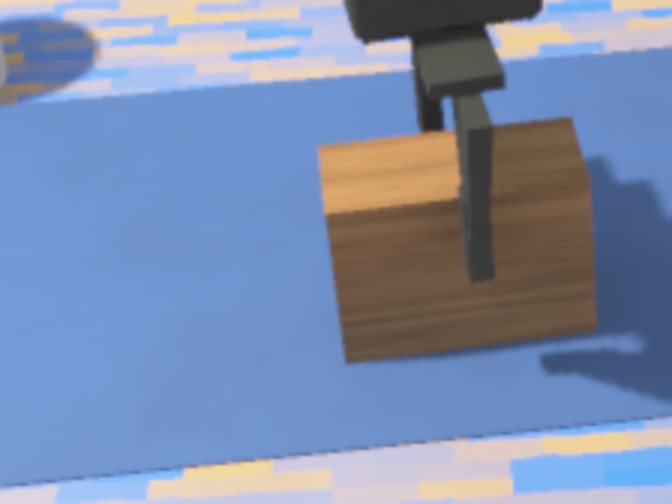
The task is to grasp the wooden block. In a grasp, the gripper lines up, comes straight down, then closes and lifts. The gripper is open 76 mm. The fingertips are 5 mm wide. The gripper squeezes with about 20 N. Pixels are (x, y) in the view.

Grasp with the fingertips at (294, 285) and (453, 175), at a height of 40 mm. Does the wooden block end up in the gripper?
No
